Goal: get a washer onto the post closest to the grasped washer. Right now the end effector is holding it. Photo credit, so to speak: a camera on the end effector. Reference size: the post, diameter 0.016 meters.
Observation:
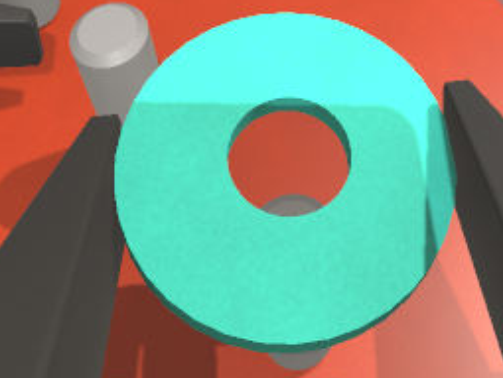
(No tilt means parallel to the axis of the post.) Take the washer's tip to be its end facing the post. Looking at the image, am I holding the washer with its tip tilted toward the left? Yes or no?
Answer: Yes
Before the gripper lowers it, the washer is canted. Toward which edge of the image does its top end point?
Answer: Right
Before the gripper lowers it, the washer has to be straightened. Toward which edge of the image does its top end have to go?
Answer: Left
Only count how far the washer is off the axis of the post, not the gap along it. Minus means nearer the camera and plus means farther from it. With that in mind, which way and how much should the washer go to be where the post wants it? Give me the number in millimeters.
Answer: -2.4 mm
